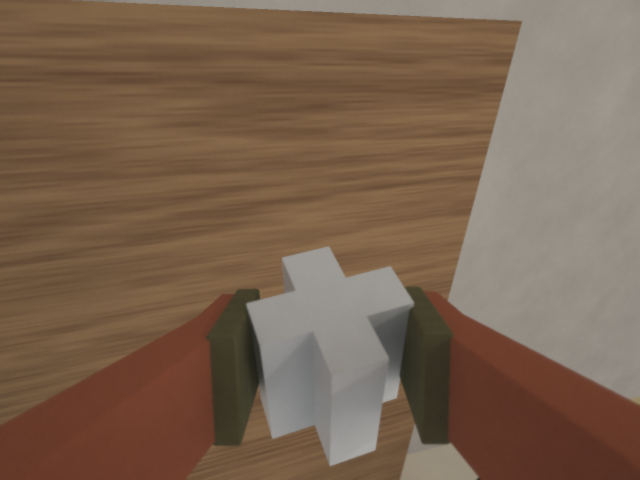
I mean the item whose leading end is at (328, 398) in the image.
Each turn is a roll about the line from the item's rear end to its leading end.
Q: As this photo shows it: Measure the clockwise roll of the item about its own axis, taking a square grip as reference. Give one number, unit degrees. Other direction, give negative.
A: -19
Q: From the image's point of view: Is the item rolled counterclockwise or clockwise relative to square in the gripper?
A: Counterclockwise
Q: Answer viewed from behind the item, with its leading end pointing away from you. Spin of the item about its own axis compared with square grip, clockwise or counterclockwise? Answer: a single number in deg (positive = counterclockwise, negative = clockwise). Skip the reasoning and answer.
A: +19
